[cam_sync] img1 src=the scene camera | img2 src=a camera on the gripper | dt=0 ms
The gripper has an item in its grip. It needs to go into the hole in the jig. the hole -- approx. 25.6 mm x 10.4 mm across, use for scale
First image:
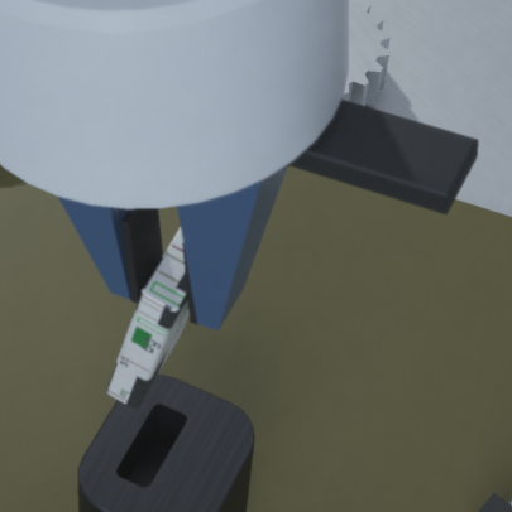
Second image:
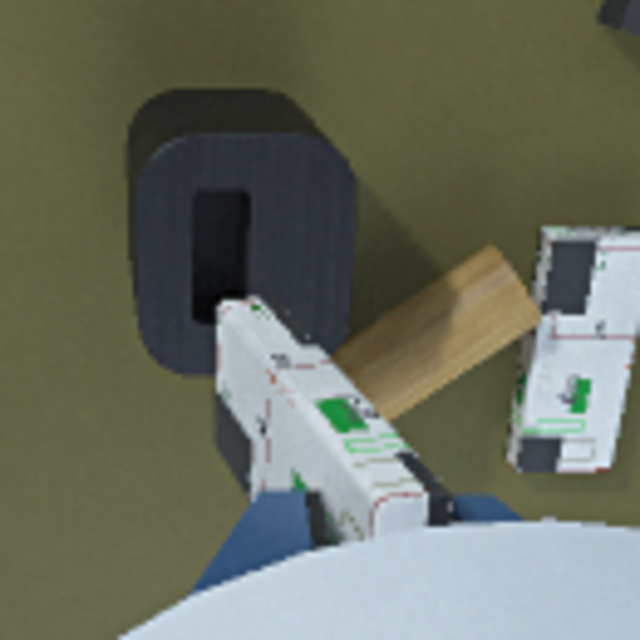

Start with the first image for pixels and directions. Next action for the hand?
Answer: Tilt the item's back end 9 degrees left and 8 degrees farther from the camera, pivoting on its tip. Shift the item 2.8 mm right and 2.9 mm farther from the camera. Then push it straight in.
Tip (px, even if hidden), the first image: [143, 363]
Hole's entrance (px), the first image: [152, 444]
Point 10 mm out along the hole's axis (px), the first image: [152, 426]
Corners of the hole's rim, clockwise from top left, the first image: [156, 401], [189, 416], [147, 489], [113, 474]
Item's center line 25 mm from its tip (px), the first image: [159, 322]
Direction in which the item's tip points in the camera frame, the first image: [-0.15, 0.50, 0.85]
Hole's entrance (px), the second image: [220, 258]
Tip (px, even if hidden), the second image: [244, 373]
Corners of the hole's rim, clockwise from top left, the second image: [193, 188], [251, 188], [247, 323], [191, 324]
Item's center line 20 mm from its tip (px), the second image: [289, 434]
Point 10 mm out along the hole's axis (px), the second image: [226, 274]
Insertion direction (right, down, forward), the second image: [-0.12, -0.43, 0.90]
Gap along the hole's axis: 46.5 mm
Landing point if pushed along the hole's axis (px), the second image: [213, 278]
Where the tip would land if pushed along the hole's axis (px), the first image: [141, 454]

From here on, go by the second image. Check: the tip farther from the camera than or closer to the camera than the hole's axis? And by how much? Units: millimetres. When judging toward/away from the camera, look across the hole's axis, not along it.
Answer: 3.2 mm farther

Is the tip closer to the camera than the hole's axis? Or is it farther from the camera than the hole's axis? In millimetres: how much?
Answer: 3.2 mm farther
